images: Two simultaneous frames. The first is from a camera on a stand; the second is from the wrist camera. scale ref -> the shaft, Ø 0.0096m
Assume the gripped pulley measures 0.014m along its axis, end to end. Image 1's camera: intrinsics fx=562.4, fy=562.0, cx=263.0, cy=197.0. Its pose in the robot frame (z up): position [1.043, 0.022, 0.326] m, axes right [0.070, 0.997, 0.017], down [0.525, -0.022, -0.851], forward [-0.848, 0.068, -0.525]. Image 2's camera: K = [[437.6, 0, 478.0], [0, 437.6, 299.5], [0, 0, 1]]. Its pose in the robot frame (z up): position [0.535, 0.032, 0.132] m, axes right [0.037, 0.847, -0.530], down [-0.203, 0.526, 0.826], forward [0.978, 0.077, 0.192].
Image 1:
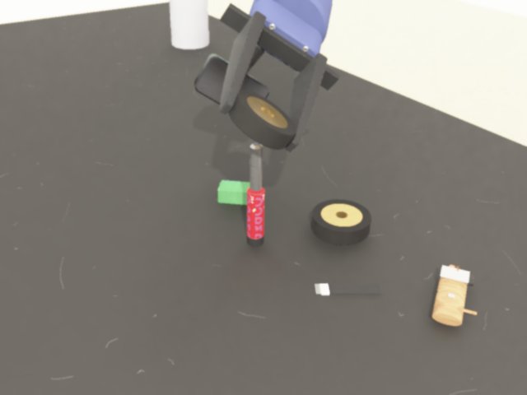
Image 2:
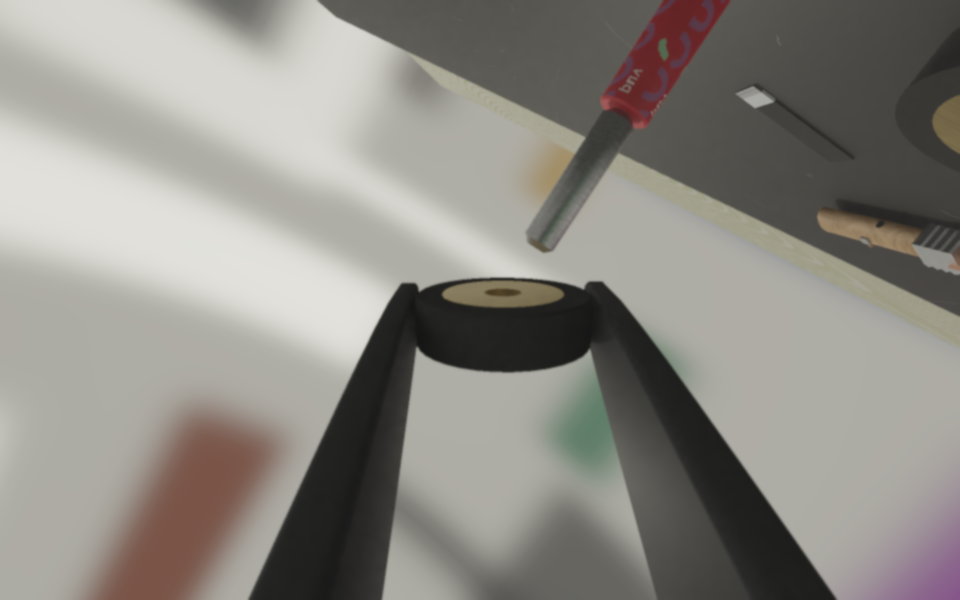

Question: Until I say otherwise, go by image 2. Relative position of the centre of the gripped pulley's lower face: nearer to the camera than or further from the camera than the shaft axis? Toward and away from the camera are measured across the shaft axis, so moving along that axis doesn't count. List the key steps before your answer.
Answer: Image 2: leading end at (502, 292), shaft at (535, 247)
Image 1: leading end at (256, 127), shaft at (256, 144)
Let g be the gap along the axis, d the offset away from image 2's camera, and s the offset to the right in image 2
s ≈ -0.7 mm
In image 2 it looks 15.9 mm out along the axis: 1.0 g - 0.02 d = 15.9
In image 1 it looks 12.4 mm out along the axis: 0.9 g - 0.43 d + 0.08 s = 12.4
Solving: g = 16.0 mm, d = 4.5 mm
Answer: Further

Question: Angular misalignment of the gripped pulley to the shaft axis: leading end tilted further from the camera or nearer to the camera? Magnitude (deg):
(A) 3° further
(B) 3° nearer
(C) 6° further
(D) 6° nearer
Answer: D
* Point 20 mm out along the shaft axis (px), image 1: (256, 120)
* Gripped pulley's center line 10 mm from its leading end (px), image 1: (264, 116)
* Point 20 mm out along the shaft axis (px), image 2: (496, 307)
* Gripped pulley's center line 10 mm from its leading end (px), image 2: (502, 325)
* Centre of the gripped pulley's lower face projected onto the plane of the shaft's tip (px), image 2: (533, 246)
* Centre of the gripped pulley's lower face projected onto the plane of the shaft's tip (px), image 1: (256, 146)
